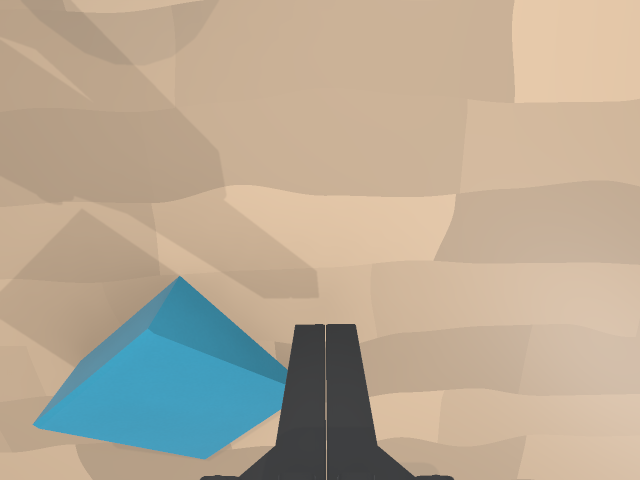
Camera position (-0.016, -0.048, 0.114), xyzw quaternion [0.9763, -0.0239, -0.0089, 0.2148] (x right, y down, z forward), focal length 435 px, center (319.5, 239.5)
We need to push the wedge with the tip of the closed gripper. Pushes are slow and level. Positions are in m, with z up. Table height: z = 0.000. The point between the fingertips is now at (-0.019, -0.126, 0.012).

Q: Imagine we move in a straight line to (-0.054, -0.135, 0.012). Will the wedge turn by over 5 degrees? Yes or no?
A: No

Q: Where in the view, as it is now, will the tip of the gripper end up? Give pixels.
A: (211, 365)

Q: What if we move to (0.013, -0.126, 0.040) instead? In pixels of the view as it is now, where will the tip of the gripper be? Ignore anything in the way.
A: (466, 405)
